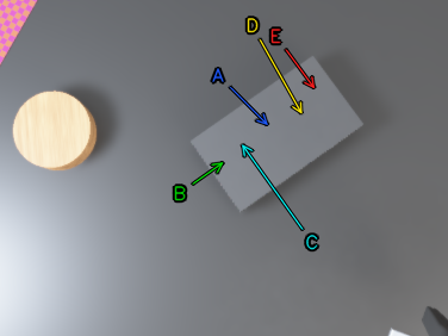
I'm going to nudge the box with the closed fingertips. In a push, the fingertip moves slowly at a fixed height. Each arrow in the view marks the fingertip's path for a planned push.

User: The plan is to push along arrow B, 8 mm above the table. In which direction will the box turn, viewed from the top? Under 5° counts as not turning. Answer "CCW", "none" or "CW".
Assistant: none
